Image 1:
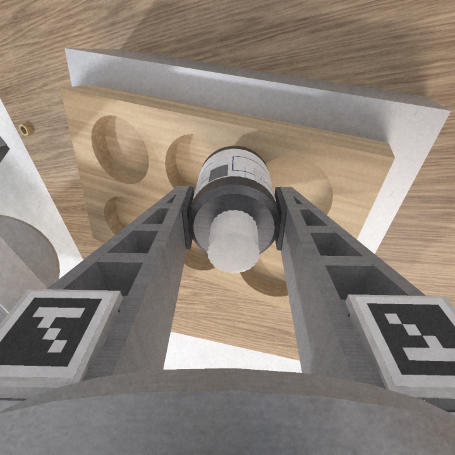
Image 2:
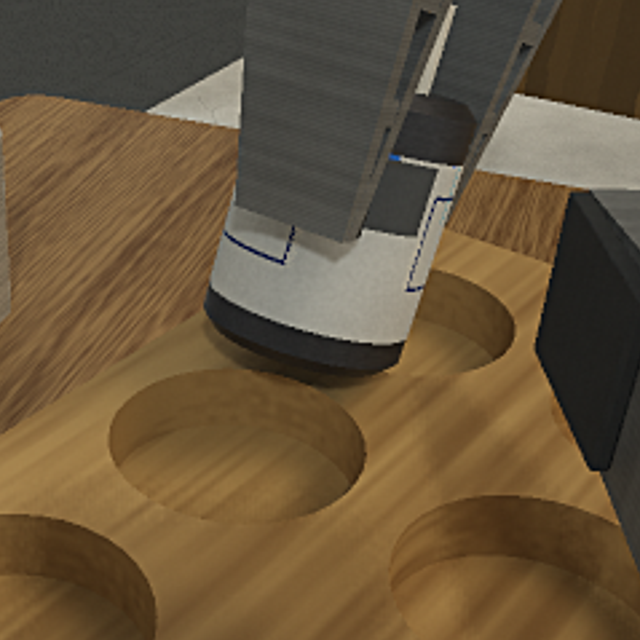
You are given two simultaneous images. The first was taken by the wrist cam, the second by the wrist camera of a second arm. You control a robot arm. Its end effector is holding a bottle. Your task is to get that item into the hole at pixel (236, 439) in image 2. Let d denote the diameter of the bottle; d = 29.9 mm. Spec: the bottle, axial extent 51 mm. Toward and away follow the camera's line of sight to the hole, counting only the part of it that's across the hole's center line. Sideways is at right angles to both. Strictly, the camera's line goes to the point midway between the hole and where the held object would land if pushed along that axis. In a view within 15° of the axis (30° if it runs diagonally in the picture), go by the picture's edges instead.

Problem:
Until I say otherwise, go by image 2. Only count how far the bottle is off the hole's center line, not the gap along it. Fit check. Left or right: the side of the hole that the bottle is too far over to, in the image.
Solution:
Right
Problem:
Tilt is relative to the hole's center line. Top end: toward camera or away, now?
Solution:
away
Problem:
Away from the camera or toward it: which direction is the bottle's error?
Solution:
Away from the camera.
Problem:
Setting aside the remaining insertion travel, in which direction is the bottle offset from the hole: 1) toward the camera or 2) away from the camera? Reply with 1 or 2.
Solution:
2
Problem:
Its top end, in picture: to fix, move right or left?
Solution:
left
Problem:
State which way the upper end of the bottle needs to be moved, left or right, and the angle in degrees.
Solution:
Left, 11 degrees
